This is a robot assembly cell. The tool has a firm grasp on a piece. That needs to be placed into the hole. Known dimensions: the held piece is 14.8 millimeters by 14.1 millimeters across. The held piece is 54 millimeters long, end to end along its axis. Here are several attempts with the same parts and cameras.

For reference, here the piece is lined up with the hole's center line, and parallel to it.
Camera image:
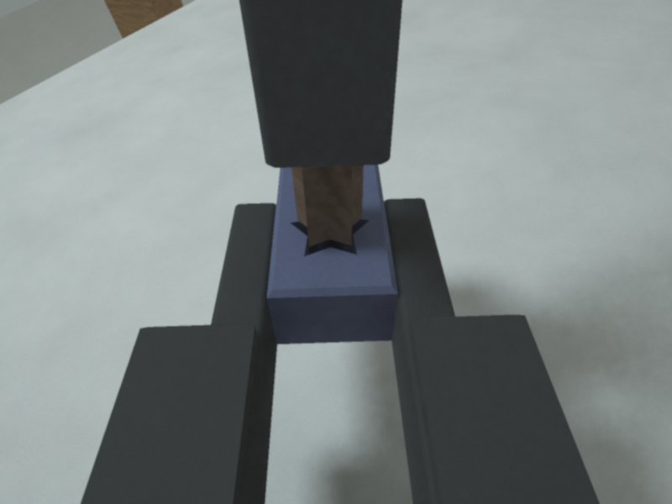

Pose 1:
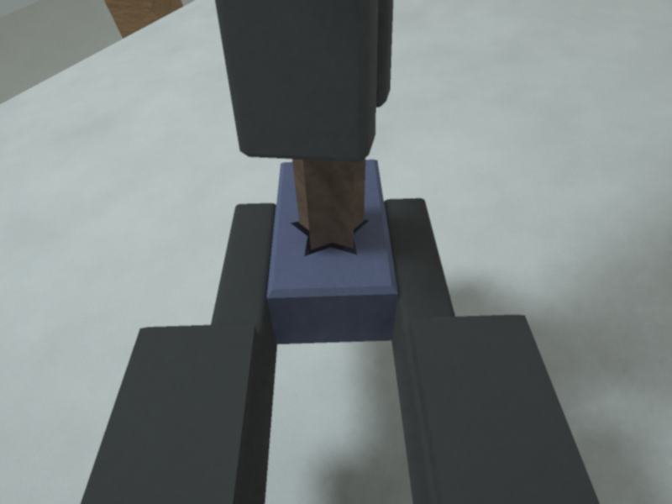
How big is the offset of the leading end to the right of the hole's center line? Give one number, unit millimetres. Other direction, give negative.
0
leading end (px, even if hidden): (331,231)

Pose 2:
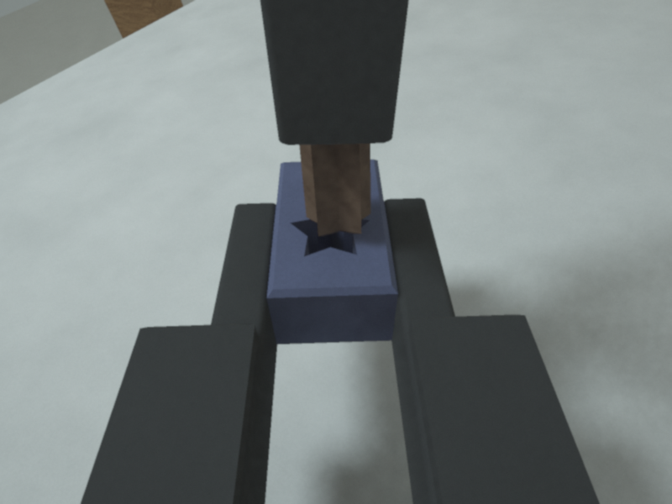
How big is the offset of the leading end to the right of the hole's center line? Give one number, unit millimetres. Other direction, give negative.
2
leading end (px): (339,223)

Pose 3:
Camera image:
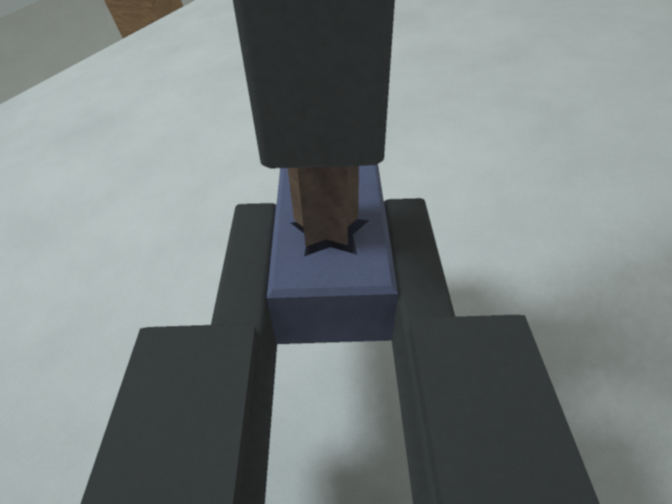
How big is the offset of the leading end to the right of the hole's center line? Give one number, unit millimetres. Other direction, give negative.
-1
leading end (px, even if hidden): (326,228)

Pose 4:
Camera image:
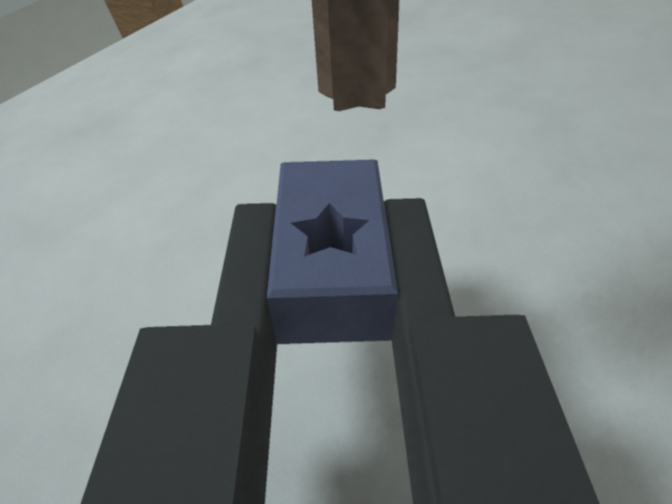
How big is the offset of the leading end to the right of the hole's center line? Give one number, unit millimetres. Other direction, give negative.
6
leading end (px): (357,99)

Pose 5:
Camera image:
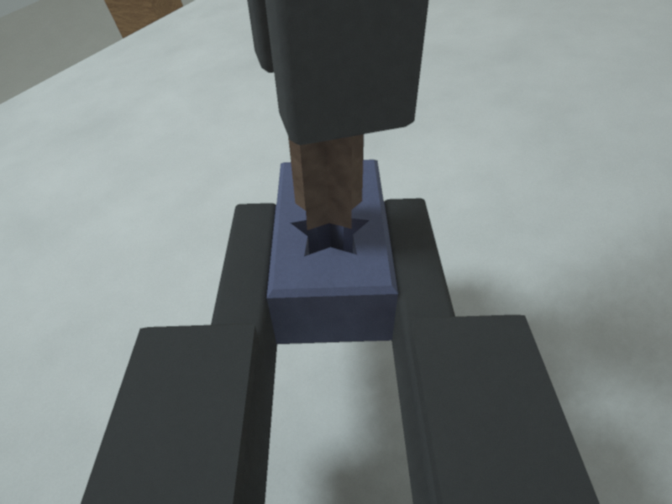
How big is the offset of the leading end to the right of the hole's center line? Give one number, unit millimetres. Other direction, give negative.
0
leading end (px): (329,212)

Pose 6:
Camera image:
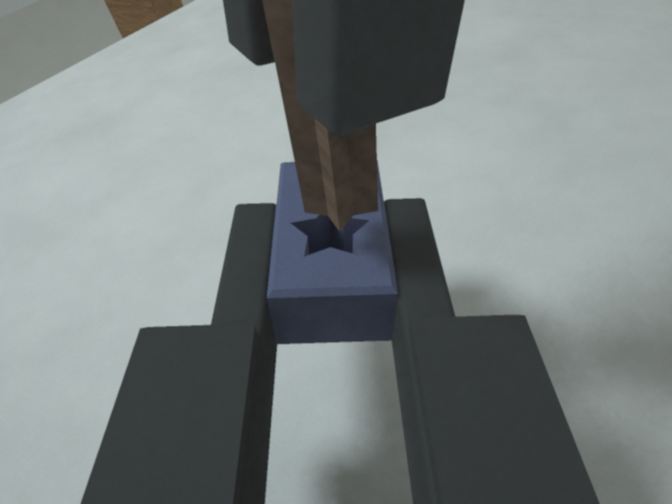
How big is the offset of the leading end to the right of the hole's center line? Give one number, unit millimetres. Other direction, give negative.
3
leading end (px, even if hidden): (342,206)

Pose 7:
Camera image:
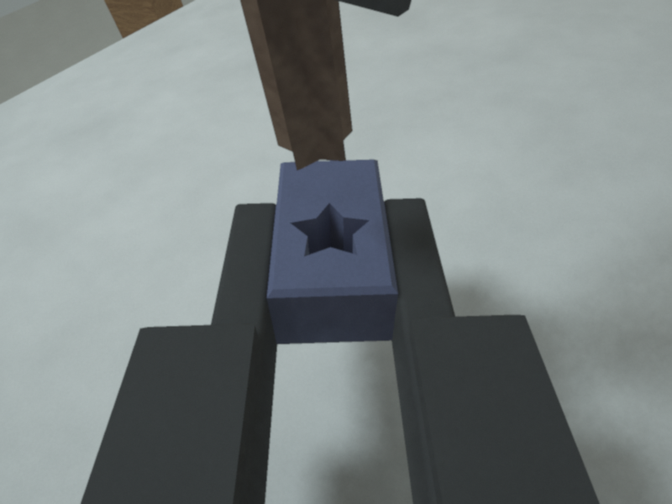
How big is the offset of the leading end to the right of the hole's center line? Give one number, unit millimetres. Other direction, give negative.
-2
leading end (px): (317,149)
